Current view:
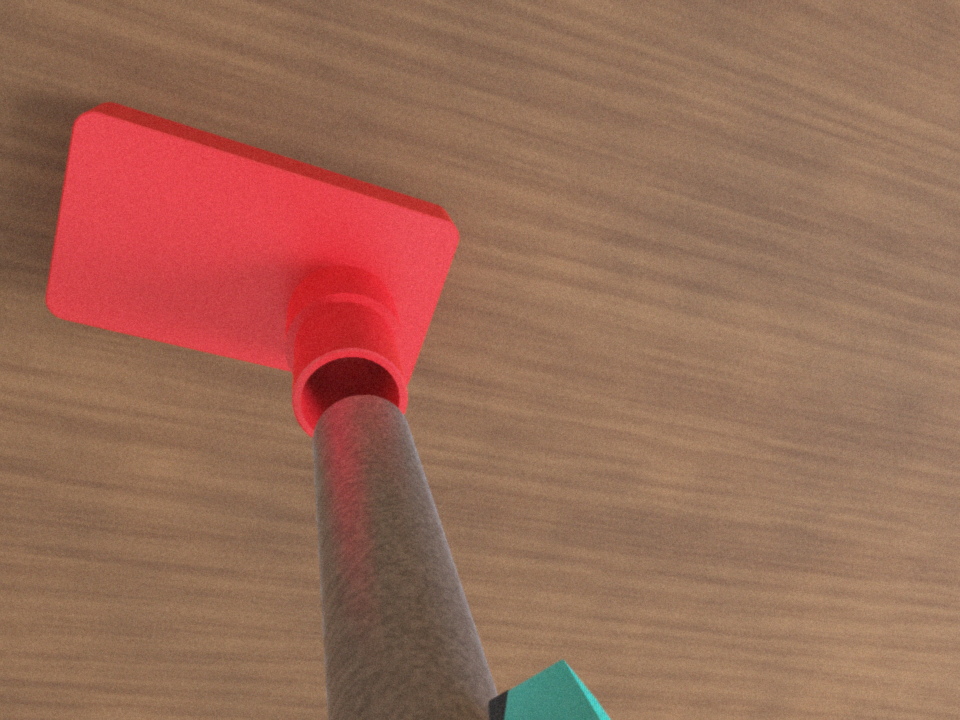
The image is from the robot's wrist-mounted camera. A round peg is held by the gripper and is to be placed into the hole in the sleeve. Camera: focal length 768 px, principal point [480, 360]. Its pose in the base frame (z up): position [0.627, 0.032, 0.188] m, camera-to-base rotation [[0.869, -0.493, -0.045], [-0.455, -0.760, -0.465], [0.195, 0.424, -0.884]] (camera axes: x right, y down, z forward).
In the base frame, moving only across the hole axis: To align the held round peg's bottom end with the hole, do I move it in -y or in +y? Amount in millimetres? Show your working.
Move right ≈ -1.2 mm, along [0.90, -0.44, 0.00]
Move away from the camera ≈ 0.0 mm, along [-0.44, -0.90, 0.00]
y: -1.2 × -0.44 + 0.0 × -0.9 = 0.5 mm
Answer: 0.5 mm +y
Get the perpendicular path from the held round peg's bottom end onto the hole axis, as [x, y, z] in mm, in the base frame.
[-1.1, 0.6, 0.0]
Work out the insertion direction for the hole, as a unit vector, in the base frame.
[0.00, 0.00, -1.00]
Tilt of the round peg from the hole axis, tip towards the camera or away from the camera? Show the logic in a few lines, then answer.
Tip at [362, 439]
50 mm back along its center line: [399, 632]
If it were straight, that would be at [387, 664]
The difference has a component of 28.3 px towards the camera
At about 6.51 px/mm, that's 28.3 / 6.51 = 4.3 mm
Its rear end leans asin(4.3 / 50) = 5° that way, so its tip points away from the camera
Answer: away
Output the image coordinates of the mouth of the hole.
[350, 401]
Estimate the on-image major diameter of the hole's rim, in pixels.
99
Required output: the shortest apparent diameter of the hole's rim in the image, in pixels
86
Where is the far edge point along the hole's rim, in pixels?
[355, 442]
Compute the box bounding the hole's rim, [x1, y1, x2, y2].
[301, 357, 399, 442]
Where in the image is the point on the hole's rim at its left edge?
[301, 406]
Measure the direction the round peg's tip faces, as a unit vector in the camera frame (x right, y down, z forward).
[-0.22, -0.34, 0.91]
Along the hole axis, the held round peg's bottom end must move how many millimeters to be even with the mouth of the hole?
14.3 mm
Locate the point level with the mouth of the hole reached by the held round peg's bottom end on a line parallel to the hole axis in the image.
[357, 400]
